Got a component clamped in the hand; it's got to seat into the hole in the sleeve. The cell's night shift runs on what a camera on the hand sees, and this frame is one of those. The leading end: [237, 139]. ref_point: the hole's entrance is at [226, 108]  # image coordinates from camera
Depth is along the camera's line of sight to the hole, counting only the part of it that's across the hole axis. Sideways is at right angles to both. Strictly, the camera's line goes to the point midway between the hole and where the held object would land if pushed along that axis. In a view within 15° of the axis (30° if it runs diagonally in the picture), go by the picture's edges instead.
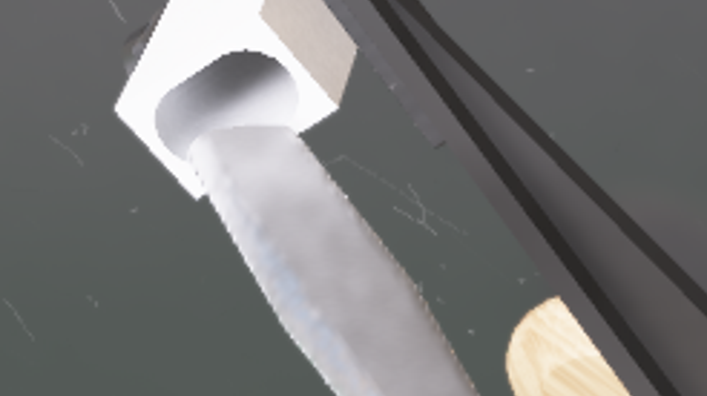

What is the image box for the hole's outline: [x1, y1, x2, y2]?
[154, 49, 298, 166]

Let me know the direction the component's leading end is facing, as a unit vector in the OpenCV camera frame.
[-0.34, -0.29, 0.90]

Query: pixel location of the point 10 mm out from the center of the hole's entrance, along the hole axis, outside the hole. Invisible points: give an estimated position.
[203, 163]

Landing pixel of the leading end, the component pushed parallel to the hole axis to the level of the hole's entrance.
[241, 129]

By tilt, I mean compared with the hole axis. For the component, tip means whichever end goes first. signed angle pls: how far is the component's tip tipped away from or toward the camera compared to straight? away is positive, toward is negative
+21.2°

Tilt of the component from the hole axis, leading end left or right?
left

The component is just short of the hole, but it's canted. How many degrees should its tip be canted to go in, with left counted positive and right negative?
-13.5°

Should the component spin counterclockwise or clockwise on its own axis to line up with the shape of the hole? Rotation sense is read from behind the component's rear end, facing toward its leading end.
counterclockwise

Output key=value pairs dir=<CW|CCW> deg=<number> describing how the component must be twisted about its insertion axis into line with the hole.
dir=CCW deg=34.8

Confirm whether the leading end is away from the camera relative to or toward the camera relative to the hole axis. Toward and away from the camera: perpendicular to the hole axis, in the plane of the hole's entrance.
away

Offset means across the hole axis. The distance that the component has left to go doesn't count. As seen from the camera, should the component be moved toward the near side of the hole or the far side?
near
